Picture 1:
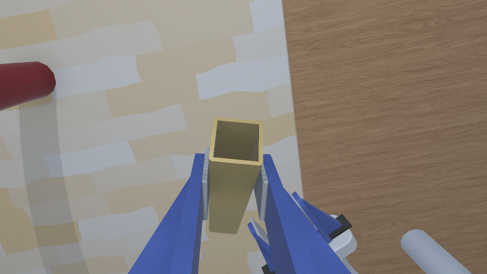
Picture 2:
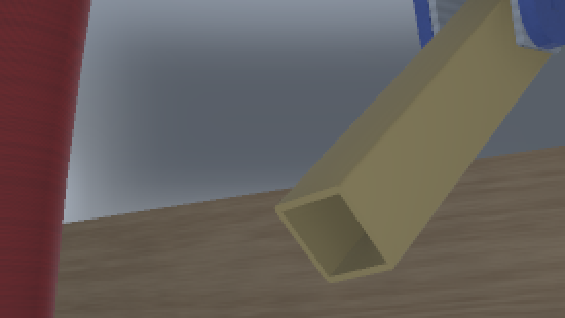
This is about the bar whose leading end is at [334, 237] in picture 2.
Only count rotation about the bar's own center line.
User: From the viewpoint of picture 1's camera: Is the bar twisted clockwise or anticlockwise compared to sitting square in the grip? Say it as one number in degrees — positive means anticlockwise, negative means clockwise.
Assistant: -5
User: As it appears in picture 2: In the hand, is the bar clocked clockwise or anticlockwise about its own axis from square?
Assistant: Anticlockwise
